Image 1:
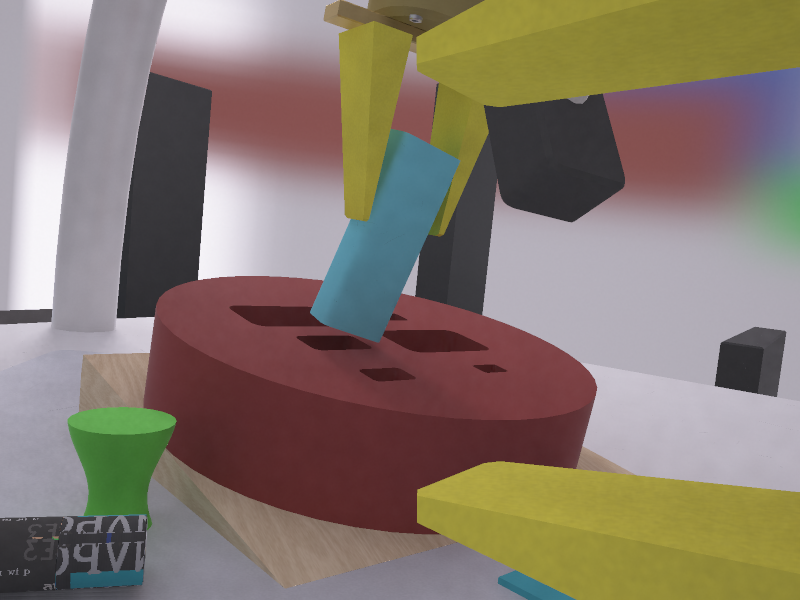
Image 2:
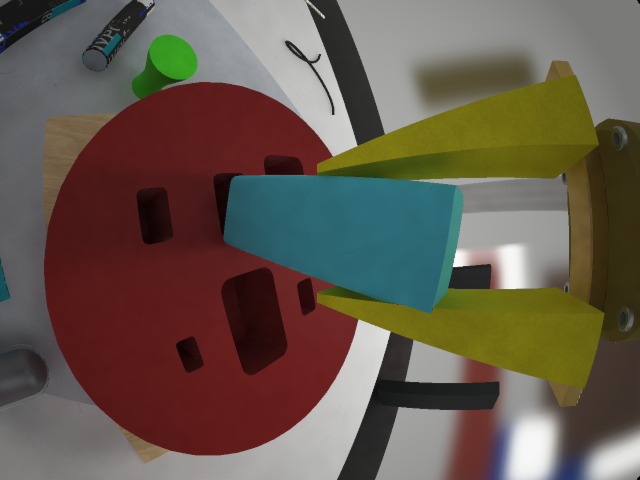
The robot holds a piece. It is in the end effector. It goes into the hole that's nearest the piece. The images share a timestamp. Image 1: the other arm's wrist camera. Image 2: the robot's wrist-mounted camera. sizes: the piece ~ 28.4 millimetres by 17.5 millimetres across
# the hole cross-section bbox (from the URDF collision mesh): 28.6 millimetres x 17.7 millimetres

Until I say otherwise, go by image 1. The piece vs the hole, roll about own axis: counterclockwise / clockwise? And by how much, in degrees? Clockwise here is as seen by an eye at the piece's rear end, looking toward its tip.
Clockwise, 11 degrees
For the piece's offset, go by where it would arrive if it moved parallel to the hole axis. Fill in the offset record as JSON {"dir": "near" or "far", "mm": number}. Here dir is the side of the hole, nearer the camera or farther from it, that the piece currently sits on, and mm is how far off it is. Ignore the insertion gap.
{"dir": "far", "mm": 3}
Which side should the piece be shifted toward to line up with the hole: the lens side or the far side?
the lens side
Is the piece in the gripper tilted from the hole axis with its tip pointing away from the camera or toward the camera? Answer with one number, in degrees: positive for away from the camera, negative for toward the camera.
-5
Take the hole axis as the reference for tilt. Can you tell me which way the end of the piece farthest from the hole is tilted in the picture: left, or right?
Right
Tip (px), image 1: [344, 327]
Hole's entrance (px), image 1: [334, 342]
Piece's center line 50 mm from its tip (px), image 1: [394, 214]
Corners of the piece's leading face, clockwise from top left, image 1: [307, 310], [364, 330], [382, 344], [322, 324]
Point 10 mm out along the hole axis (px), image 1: [338, 318]
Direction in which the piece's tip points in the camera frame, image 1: [-0.41, 0.91, 0.09]
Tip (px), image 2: [244, 211]
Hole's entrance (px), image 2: [234, 204]
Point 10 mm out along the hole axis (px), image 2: [247, 200]
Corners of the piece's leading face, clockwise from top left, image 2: [231, 174], [265, 181], [256, 244], [222, 244]
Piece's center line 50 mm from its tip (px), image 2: [344, 230]
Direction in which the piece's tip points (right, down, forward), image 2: [-0.75, -0.18, 0.64]
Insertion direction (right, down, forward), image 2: [-0.77, 0.06, 0.63]
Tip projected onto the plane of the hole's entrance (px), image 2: [236, 213]
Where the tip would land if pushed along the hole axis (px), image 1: [341, 342]
